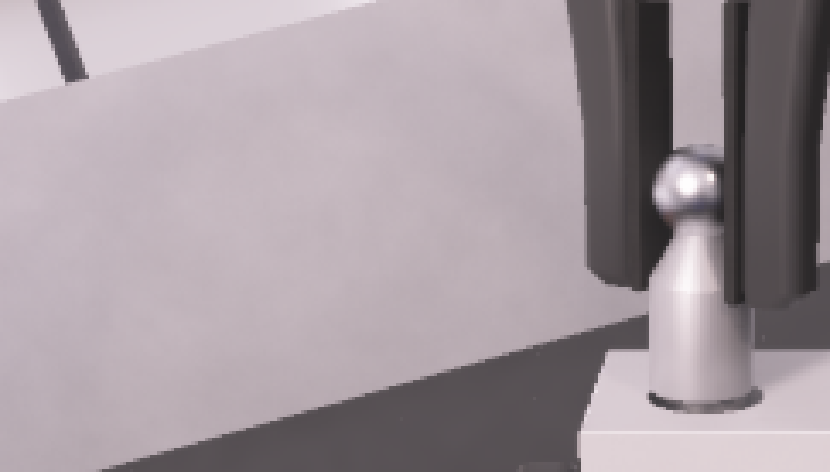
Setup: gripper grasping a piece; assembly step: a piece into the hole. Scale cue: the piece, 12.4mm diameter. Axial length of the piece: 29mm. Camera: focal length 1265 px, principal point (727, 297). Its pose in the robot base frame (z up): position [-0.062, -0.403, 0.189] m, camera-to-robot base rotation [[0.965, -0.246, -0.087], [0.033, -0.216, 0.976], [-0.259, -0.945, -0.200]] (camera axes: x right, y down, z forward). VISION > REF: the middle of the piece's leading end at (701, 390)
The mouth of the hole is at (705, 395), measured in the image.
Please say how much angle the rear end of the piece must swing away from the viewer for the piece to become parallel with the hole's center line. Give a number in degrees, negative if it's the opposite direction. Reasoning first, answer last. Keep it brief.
If it were straight, the piece would be seen about 73° from end-on
It's seen about 73° from end-on
Its rear end leans 73 - 73 = 0°
Answer: 0

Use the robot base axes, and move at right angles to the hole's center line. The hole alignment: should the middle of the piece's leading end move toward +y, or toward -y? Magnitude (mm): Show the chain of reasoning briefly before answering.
Move to the right ≈ 0.5 mm, along [0.96, 0.05, -0.26]
Move away from the viewer ≈ -1.7 mm, along [-0.05, 1.00, 0.02]
y: 0.5 × 0.05 + -1.7 × 1.0 = -1.7 mm
Answer: -y, 1.7 mm

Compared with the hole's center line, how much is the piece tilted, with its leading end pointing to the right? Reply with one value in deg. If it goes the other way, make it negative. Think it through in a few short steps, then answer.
Leading end at (701, 390)
20 mm back along its center line: (700, 224)
If it were straight, that would be at (700, 224)
The difference has a component of 0.0 px to the right
At about 8.65 px/mm, that's 0.0 / 8.65 = 0.0 mm
Its rear end leans asin(0.0 / 20) = 0° that way
Answer: 0

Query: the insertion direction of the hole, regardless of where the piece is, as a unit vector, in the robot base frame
[-0.26, 0.01, -0.97]

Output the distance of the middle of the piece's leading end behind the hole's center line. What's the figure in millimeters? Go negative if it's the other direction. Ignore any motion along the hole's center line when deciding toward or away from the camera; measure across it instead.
1.7

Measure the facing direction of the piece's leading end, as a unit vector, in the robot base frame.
[-0.26, 0.01, -0.97]

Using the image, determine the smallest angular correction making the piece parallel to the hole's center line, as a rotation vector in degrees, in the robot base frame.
[0, 0, 0]

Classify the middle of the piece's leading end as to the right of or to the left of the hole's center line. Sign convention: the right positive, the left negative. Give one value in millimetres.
-0.5
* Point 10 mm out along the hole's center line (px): (705, 313)
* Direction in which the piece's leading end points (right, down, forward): [0.00, 0.97, 0.22]
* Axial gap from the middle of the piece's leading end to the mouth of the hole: 0.2 mm
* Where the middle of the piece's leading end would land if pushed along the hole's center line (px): (701, 391)
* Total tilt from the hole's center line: 0°
